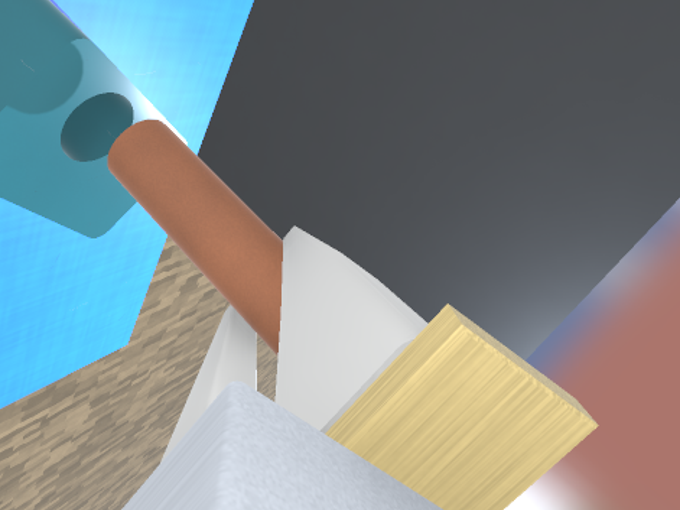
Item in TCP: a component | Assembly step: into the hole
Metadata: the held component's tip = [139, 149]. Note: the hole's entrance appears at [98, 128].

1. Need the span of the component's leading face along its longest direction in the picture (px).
72

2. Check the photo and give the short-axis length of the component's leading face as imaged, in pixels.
44

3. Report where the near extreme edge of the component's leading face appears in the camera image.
[123, 132]

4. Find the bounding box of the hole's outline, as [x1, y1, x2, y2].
[60, 92, 133, 161]

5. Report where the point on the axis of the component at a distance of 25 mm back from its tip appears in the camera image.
[181, 193]

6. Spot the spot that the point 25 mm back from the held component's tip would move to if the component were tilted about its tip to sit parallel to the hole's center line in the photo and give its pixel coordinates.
[181, 192]

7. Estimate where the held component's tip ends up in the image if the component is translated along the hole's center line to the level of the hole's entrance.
[106, 116]

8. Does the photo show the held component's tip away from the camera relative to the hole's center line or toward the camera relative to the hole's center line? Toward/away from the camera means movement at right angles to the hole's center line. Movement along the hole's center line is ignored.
Toward

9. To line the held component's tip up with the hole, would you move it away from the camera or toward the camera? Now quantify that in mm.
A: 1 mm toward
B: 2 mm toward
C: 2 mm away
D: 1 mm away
C

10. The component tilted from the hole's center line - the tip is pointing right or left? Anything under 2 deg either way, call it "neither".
neither

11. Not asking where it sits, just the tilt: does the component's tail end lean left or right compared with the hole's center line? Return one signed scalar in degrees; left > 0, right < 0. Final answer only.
1

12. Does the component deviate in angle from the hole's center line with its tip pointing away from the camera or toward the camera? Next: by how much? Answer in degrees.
0 deg
